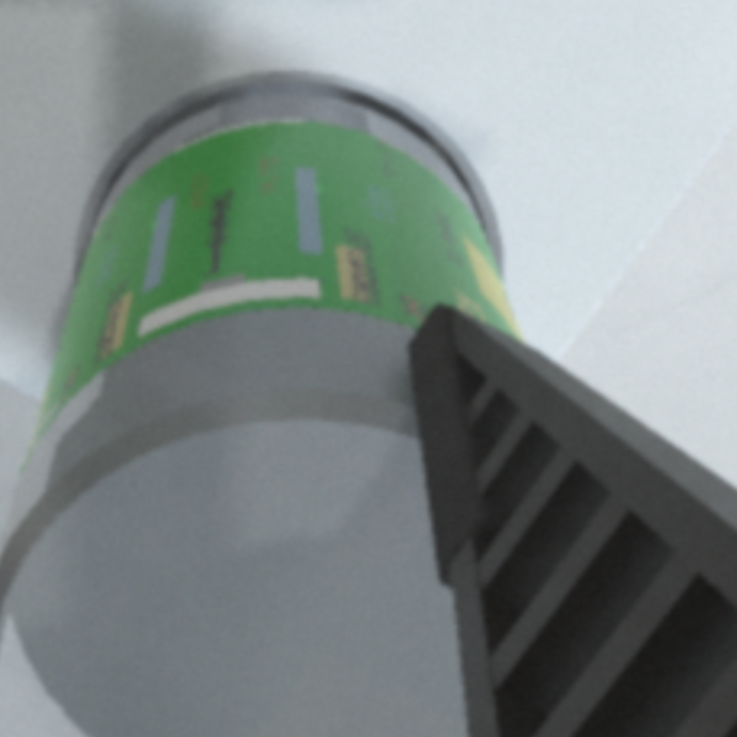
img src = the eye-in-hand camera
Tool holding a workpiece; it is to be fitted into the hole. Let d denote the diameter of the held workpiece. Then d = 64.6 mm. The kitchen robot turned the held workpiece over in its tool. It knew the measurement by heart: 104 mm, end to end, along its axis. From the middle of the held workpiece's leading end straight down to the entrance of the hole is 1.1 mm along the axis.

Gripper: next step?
It's lined up and straight, so push it straight in.
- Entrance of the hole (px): [287, 279]
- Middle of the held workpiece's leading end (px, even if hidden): [286, 284]
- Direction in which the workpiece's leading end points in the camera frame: [0.03, -0.34, 0.94]
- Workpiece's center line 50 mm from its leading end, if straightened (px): [291, 432]
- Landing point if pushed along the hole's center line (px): [286, 281]
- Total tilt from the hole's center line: 0 deg
